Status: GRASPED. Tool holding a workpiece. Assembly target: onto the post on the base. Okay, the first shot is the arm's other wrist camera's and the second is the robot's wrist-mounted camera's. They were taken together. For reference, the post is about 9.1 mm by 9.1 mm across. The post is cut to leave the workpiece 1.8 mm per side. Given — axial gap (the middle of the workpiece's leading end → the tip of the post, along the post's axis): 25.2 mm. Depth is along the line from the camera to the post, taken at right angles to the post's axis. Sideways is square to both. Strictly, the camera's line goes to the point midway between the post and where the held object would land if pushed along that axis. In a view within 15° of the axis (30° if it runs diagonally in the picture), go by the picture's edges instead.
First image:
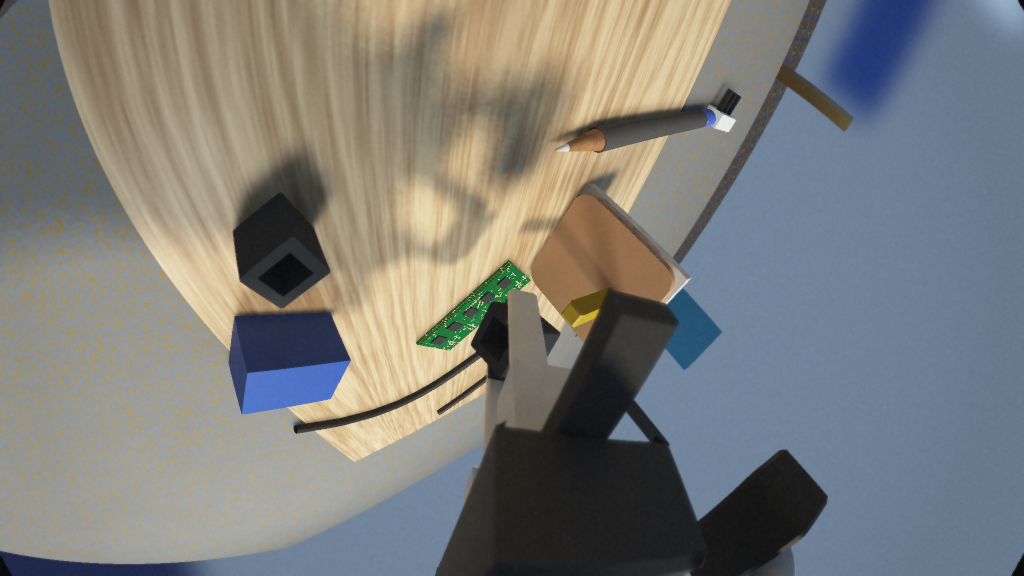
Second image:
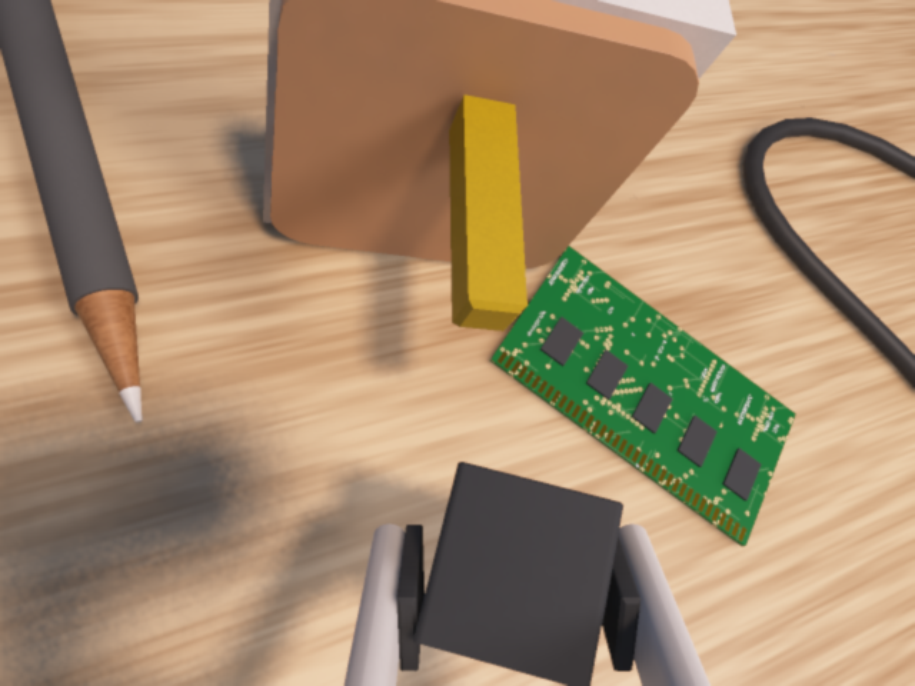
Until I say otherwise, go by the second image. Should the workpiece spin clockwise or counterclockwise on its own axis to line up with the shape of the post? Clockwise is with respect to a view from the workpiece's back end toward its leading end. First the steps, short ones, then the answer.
Across its leading end, its midline runs from [459, 466] to [608, 505]
Matched to the post, that would run from [462, 465] to [601, 504]
So it's rolled about 17° counterclockwise
Answer: clockwise

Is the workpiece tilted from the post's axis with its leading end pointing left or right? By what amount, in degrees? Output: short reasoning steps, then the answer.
Leading end at [533, 485]
20 mm back along its center line: [499, 638]
If it were straight, that would be at [542, 645]
The difference has a component of 42.5 px left
At about 7.85 px/mm, that's 42.5 / 7.85 = 5.4 mm
Its back end leans asin(5.4 / 20) = 16° that way, so its leading end points right
Answer: right, 16°

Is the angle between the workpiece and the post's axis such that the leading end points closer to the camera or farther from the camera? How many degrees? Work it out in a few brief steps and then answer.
If it were straight, the workpiece would be seen about 81° from end-on
It's seen about 86° from end-on
Its back end leans 86 - 81 = 5° farther from the camera, so its leading end points closer to the camera
Answer: closer, 5°

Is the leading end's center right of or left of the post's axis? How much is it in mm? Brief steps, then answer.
Leading end at [533, 485], post at [488, 320]
Gap along the axis ≈ 25.2 mm
Pushed straight on, it lands at [523, 317]
Its miss has a component of 35.1 px right
Scale that way ≈ 6.6 px/mm
Offset = 35.1 / 6.6 = 5.3 mm
Answer: right, 5.3 mm
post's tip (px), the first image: [571, 314]
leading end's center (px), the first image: [532, 339]
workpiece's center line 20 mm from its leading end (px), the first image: [498, 338]
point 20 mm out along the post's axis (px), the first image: [543, 325]
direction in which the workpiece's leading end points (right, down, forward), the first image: [0.68, 0.13, 0.72]
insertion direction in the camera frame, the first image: [0.70, -0.16, 0.70]
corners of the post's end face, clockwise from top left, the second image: [473, 308], [519, 313], [502, 331], [459, 327]
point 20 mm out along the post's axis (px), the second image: [493, 450]
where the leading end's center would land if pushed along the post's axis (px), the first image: [568, 324]

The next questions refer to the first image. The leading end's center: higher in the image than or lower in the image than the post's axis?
lower
